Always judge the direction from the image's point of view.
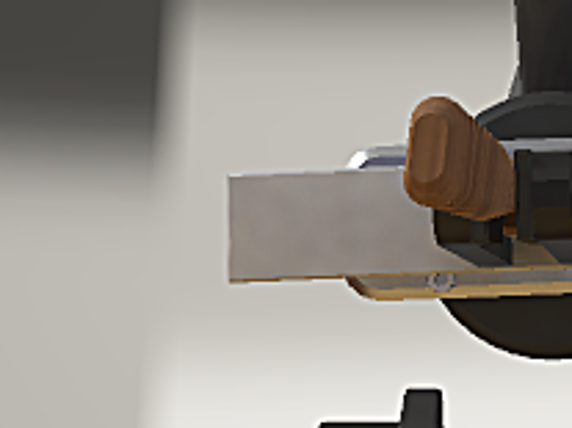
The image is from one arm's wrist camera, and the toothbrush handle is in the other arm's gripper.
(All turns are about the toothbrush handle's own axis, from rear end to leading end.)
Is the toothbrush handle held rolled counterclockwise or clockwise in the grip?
clockwise
